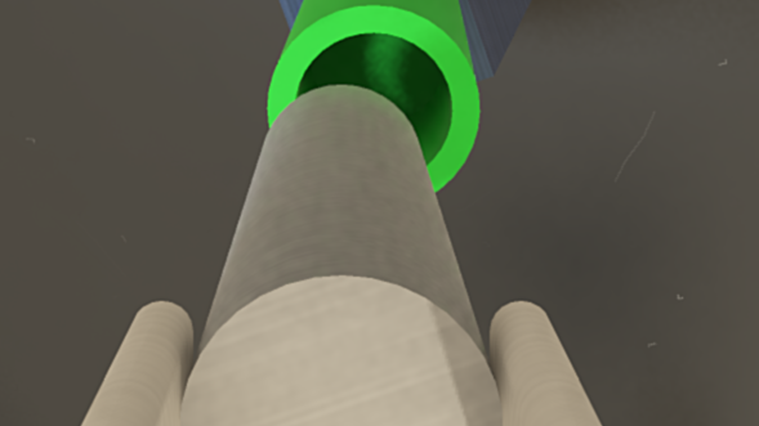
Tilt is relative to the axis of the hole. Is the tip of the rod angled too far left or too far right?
Too far left
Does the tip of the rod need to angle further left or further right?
Further right
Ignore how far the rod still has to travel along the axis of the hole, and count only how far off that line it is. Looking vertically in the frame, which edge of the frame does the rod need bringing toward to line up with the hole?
The top edge
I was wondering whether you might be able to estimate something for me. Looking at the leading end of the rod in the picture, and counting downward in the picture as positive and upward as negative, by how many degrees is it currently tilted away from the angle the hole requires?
+6°
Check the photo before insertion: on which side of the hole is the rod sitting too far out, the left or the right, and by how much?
The left, 4.5 mm
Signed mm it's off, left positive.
4.5 mm
